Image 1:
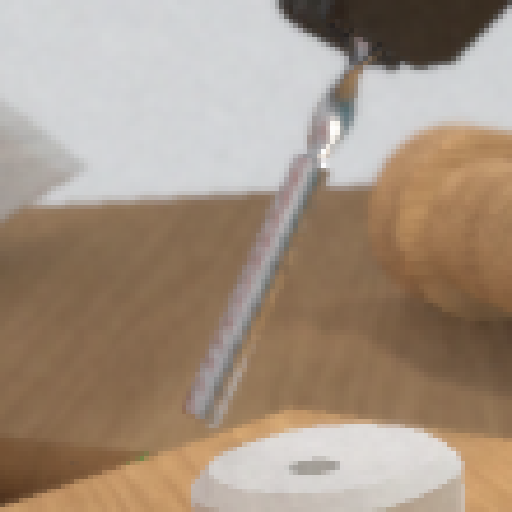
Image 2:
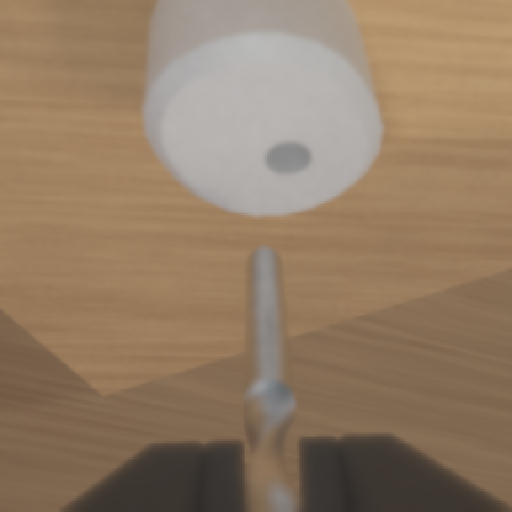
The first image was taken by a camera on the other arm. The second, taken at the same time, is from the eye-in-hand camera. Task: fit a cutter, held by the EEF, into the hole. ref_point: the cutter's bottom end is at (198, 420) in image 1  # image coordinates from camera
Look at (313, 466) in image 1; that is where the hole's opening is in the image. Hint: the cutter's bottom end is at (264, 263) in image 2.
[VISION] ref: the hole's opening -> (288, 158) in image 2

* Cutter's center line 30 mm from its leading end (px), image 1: (355, 65)
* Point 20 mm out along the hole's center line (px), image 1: (296, 210)
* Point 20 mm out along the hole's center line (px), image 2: (311, 381)
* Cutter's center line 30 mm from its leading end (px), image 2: (273, 496)
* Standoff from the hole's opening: 0.0046 m
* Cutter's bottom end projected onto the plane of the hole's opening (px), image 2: (261, 220)
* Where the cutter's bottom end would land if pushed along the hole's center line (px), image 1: (202, 478)
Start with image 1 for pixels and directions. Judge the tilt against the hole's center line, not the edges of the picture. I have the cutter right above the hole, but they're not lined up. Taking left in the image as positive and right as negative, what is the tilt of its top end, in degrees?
-28°
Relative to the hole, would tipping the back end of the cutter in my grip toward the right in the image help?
No
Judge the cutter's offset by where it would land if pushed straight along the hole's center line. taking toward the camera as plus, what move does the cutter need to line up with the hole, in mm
-0.8 mm
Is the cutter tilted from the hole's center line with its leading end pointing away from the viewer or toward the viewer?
Toward
